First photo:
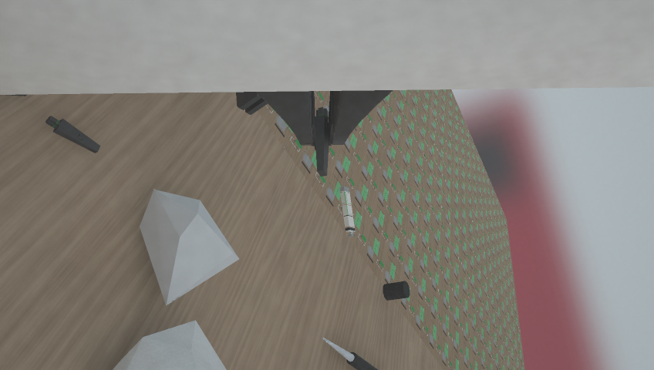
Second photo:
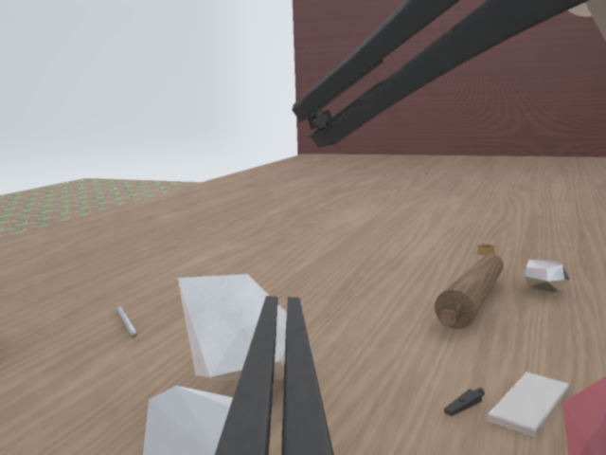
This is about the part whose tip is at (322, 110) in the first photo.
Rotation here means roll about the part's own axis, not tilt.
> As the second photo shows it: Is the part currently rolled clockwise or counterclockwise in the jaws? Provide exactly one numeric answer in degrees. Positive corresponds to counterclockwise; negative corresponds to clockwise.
-17

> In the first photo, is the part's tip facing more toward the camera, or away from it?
Away

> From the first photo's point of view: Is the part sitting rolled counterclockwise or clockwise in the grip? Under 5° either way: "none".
Counterclockwise

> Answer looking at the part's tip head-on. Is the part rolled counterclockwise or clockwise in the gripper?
Clockwise
